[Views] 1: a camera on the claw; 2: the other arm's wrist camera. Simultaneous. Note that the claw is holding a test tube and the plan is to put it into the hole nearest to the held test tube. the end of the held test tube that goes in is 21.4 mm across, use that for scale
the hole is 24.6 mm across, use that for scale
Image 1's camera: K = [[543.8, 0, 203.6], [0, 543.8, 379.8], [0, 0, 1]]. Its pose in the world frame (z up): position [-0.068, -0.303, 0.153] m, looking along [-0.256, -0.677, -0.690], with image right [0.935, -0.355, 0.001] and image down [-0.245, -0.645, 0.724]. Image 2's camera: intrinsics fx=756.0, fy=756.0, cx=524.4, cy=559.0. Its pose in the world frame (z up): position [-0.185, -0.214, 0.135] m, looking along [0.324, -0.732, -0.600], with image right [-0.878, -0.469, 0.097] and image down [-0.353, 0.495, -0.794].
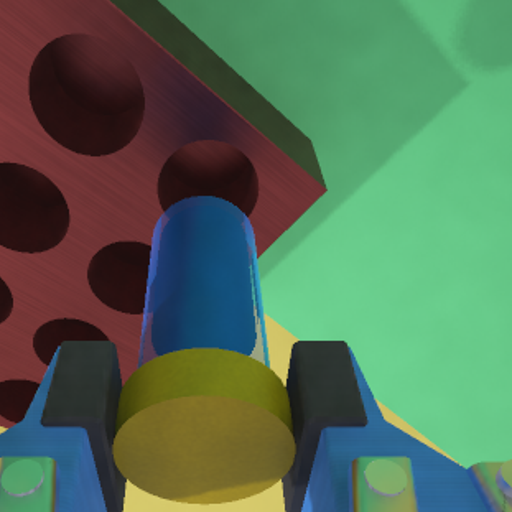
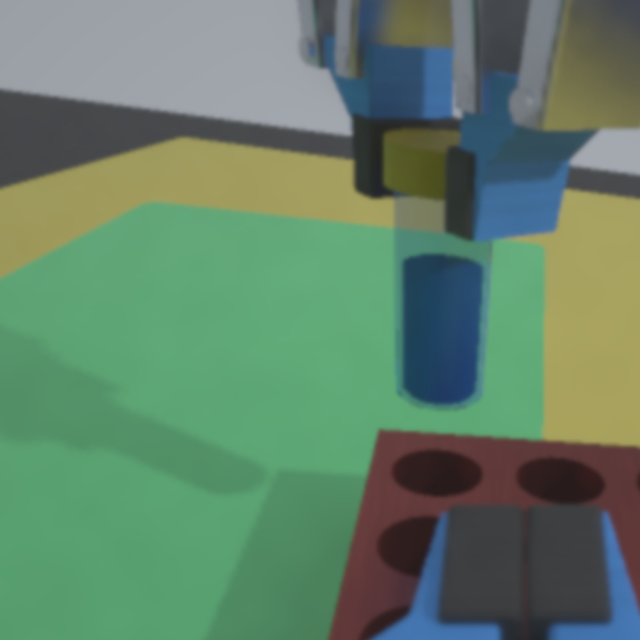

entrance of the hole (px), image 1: (208, 191)
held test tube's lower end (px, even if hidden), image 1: (203, 240)
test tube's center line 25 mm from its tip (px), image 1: (203, 316)
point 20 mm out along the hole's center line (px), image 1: (208, 235)
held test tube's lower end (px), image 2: (439, 393)
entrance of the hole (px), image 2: (437, 472)
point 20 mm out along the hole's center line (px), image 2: (439, 403)
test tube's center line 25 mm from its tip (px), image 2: (442, 291)
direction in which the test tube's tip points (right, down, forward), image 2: [-0.10, 0.79, 0.60]
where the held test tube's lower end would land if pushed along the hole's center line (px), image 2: (436, 474)
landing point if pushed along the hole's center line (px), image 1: (203, 187)

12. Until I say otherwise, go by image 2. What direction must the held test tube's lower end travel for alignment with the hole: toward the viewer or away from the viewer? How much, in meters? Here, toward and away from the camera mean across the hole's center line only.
0.0014 m away

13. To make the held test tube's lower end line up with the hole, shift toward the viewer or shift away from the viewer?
away

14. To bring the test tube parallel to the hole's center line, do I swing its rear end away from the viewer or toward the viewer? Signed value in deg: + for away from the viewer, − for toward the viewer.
0
